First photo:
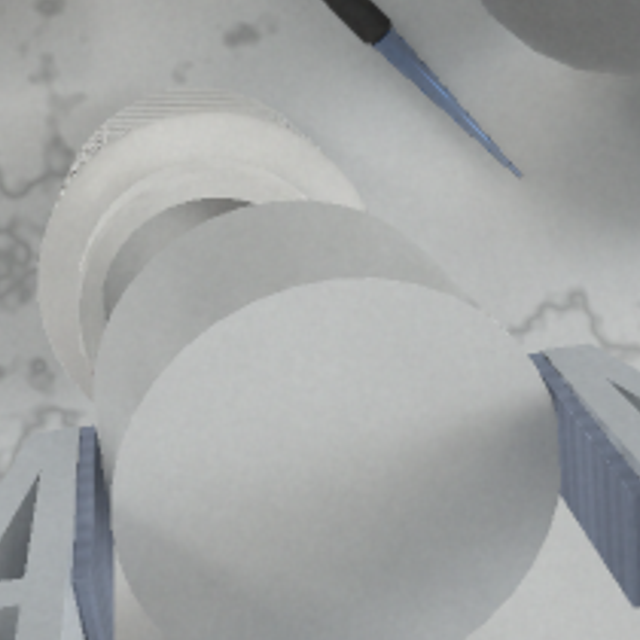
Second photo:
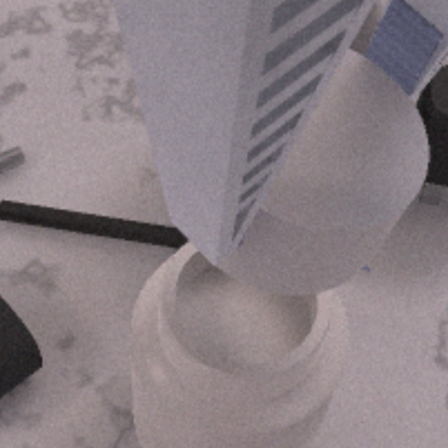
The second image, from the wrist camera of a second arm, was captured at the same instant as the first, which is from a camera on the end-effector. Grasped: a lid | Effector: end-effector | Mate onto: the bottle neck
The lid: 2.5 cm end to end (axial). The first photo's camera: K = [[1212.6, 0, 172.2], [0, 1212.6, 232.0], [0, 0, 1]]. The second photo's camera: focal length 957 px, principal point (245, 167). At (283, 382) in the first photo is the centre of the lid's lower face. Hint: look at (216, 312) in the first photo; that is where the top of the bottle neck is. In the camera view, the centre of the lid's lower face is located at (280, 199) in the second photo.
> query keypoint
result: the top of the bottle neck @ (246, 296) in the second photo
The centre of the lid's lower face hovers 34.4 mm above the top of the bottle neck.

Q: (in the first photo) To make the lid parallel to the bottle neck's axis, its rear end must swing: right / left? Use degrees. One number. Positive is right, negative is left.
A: -4
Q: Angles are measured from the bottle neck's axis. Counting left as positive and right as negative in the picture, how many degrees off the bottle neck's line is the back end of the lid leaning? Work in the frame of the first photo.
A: -4°
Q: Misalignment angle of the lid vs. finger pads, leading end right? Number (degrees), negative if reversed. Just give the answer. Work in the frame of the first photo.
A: -5
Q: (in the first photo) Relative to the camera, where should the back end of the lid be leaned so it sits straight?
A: Toward the camera
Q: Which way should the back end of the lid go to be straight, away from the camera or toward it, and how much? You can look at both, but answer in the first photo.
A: Toward the camera, 8 degrees.
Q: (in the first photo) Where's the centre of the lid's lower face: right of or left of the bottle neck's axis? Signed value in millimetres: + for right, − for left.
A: 6
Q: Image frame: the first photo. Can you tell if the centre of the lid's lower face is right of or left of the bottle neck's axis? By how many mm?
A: right, 6 mm
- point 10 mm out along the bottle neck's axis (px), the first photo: (220, 332)
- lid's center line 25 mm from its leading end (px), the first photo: (340, 495)
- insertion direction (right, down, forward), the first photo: [-0.02, -0.20, 0.98]
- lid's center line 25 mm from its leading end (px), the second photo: (316, 127)
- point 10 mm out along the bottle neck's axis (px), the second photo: (250, 275)
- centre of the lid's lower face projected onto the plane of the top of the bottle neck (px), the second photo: (263, 281)
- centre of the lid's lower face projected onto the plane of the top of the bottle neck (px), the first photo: (256, 305)
